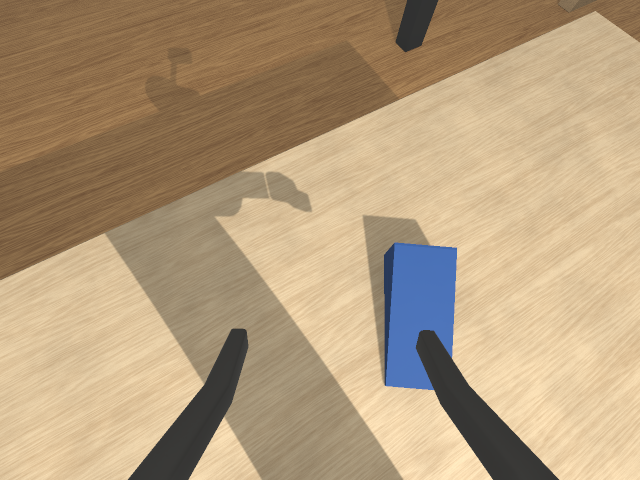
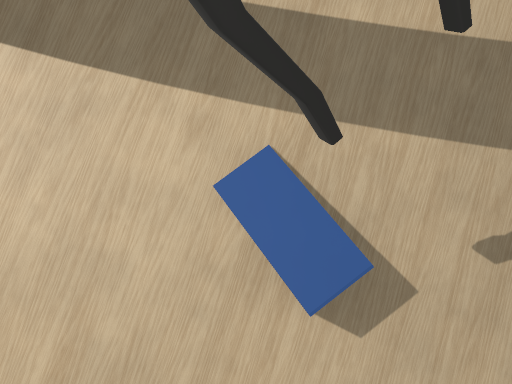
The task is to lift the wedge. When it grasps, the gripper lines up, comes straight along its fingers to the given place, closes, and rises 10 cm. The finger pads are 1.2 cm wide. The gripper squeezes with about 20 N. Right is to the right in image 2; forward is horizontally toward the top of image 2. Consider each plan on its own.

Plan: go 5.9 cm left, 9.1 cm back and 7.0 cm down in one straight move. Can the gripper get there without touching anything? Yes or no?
Yes

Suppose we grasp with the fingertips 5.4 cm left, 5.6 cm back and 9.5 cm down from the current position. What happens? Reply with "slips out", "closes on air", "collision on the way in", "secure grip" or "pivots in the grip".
secure grip

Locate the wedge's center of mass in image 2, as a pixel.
[300, 241]

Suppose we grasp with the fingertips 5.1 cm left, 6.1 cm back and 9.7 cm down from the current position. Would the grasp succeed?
Yes.

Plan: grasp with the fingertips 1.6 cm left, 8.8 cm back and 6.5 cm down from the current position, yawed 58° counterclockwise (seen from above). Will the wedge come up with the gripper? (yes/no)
no

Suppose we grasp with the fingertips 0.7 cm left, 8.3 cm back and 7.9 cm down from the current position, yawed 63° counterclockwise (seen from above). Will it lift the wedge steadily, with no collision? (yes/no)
no

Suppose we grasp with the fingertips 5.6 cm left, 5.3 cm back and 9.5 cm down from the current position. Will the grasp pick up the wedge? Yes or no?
Yes

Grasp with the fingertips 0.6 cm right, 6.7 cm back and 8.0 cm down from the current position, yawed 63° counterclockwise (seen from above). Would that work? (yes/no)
no

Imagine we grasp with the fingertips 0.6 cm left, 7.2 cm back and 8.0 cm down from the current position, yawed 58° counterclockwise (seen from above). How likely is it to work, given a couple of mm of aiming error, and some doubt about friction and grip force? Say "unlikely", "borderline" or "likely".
unlikely

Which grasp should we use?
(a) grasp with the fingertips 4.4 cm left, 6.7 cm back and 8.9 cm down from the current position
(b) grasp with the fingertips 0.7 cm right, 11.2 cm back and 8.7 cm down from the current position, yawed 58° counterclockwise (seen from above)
(a)

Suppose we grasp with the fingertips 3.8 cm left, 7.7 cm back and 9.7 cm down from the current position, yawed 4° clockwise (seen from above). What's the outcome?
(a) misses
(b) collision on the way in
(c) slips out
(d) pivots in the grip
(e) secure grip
e

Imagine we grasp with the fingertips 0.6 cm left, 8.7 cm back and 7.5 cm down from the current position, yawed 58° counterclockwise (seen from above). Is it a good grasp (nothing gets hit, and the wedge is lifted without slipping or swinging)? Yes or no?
No

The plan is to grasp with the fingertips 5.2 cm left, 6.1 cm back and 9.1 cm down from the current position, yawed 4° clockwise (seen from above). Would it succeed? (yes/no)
yes
